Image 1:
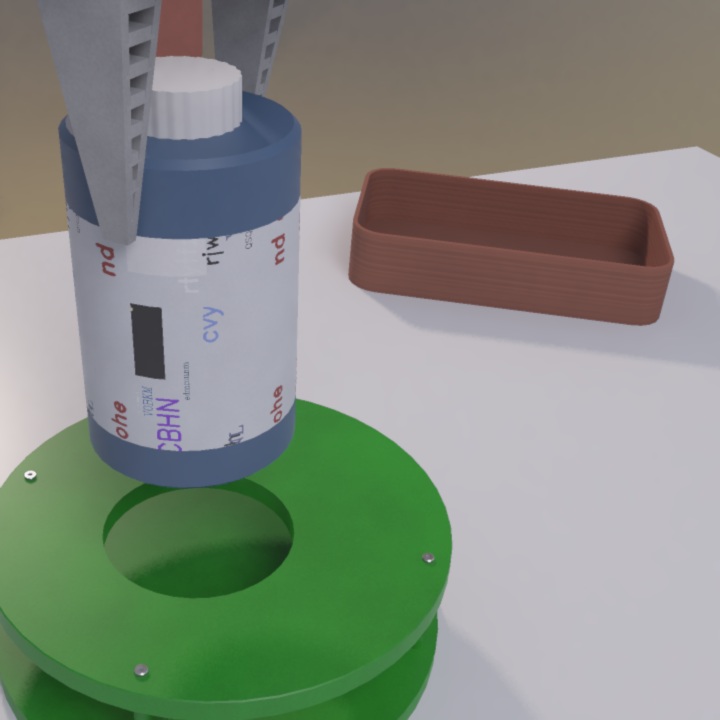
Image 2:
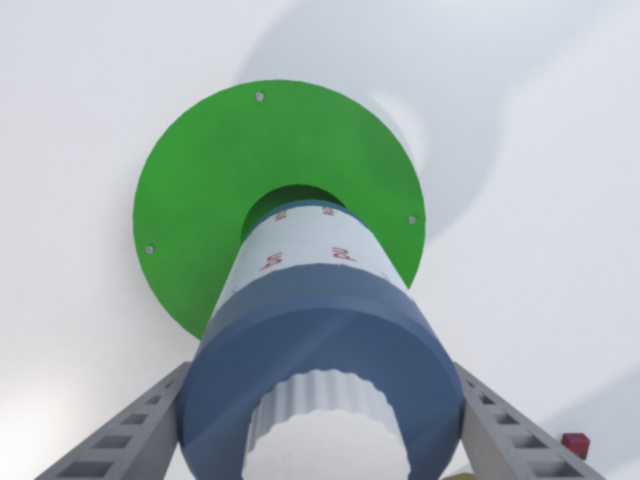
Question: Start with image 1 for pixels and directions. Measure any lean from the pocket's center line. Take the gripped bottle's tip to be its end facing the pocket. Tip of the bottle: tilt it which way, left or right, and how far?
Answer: 2° to the left
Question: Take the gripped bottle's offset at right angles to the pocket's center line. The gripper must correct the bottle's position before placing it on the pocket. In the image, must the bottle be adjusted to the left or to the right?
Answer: To the right
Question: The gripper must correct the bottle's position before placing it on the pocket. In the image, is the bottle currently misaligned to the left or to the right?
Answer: To the left
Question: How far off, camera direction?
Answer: 5 mm too close to the camera.
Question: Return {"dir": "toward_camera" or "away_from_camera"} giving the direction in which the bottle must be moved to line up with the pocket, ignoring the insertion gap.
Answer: {"dir": "away_from_camera"}
